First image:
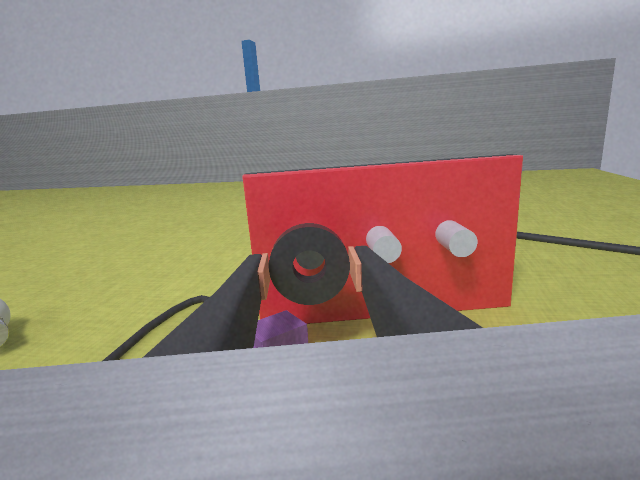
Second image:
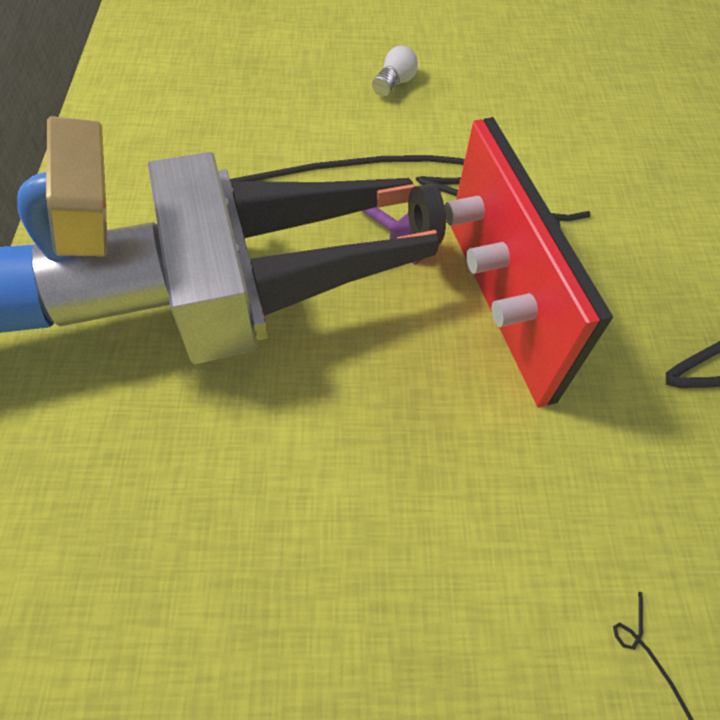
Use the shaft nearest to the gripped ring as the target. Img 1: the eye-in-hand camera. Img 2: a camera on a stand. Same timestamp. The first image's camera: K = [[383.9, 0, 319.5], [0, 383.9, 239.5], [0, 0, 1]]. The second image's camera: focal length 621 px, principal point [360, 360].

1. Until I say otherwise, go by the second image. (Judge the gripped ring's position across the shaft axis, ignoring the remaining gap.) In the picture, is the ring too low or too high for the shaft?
It's too high in the picture.
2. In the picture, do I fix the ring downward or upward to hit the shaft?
Fix it downward in the picture.
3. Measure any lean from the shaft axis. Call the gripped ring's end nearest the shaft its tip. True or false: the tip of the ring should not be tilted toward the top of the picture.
False
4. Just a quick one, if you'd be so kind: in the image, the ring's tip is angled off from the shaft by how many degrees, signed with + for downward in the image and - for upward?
+3°
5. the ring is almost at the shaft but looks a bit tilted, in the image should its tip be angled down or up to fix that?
its tip should be angled up.
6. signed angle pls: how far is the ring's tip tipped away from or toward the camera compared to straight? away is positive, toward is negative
+3°
